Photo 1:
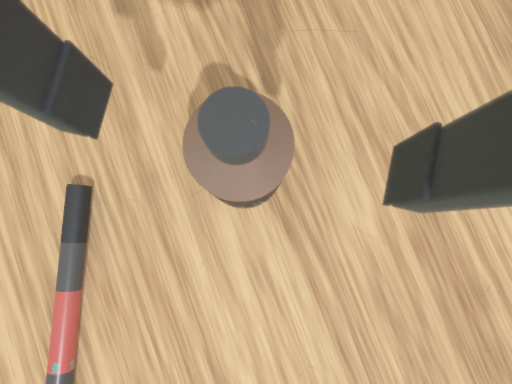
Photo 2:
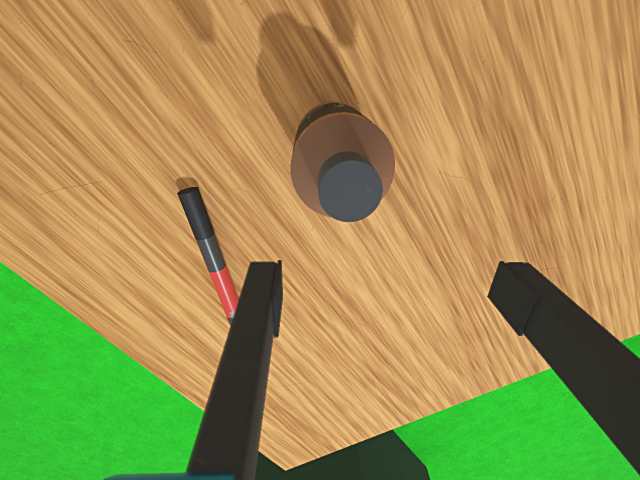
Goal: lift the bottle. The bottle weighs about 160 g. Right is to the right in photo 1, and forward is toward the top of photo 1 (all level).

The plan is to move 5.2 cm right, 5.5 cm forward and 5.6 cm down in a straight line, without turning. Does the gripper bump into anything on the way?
No
